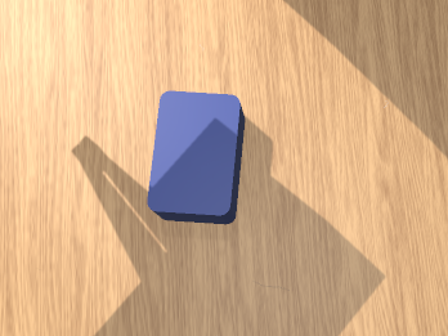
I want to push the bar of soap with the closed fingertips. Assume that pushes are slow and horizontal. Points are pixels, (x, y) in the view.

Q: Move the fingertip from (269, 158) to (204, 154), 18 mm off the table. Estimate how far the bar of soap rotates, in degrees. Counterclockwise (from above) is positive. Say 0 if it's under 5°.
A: 0
